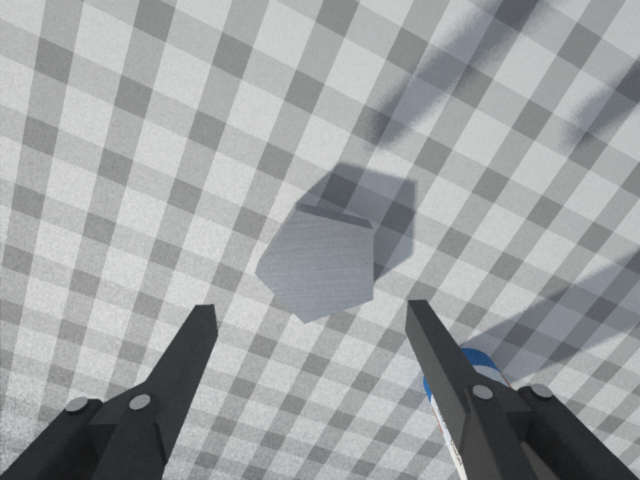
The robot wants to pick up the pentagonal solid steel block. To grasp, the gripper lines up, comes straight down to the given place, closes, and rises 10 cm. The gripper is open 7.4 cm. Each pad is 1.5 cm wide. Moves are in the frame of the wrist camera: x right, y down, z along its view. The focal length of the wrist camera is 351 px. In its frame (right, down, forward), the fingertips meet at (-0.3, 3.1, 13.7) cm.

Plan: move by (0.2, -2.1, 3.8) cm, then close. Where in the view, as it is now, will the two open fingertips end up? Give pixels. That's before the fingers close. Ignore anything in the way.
(243, 260) and (392, 257)

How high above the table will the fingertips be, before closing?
0.7 cm

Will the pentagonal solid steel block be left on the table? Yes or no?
No
